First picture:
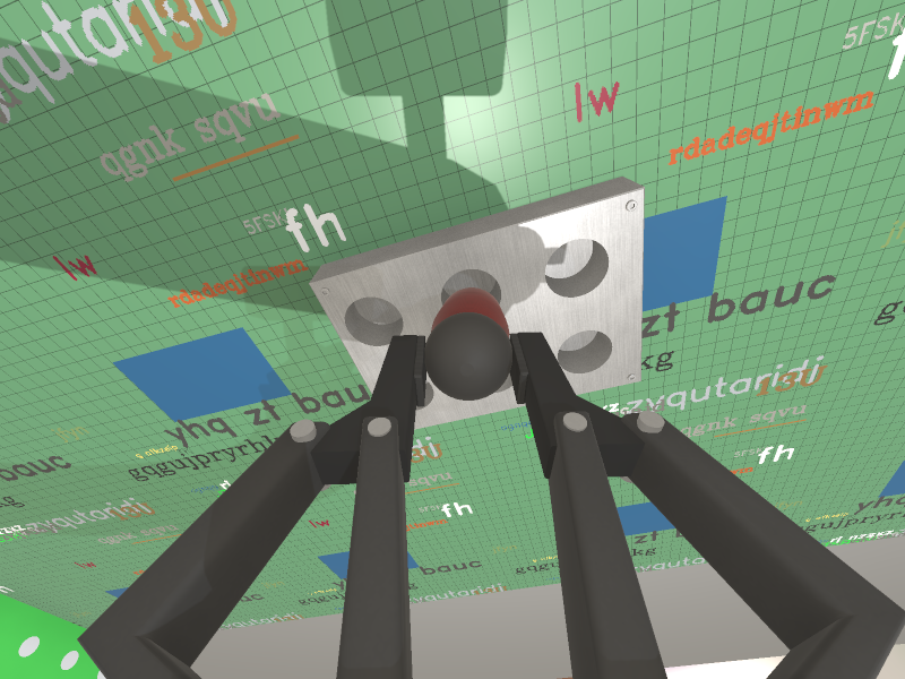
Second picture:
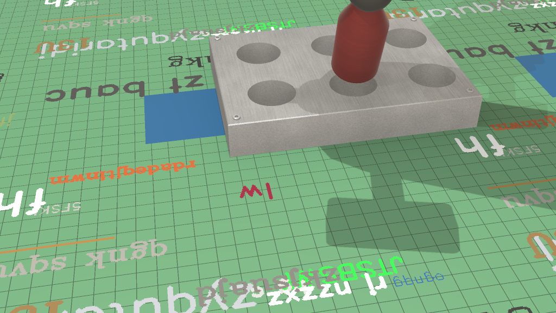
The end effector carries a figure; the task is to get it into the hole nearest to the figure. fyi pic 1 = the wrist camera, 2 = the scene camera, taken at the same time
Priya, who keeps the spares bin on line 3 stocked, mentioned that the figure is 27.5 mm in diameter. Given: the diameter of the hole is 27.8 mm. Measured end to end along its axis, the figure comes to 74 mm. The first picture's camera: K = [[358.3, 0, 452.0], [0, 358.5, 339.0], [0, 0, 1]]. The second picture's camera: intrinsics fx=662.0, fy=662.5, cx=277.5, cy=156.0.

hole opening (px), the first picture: (471, 297)
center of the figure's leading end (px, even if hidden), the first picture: (471, 318)
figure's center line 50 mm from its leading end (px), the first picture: (469, 345)
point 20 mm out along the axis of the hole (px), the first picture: (474, 320)
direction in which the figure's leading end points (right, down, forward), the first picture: [0.07, -0.23, 0.97]
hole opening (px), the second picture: (353, 83)
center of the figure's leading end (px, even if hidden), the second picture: (354, 64)
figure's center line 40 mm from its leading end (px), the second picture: (364, 16)
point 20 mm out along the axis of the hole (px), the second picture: (355, 53)
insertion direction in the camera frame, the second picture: [0.01, 0.79, 0.61]
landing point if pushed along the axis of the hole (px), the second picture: (353, 78)
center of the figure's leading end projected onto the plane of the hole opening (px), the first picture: (470, 307)
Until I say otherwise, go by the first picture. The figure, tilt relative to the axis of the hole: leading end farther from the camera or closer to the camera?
farther
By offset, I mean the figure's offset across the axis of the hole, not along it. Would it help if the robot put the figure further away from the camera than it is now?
No
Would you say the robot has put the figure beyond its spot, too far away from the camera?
Yes
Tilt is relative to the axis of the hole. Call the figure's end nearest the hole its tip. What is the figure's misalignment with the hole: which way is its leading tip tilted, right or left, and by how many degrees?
Right, 1.8 degrees
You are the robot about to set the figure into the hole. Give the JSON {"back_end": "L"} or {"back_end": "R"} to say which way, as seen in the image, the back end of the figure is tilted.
{"back_end": "L"}
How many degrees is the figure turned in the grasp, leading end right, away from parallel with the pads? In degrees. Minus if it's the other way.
4.4
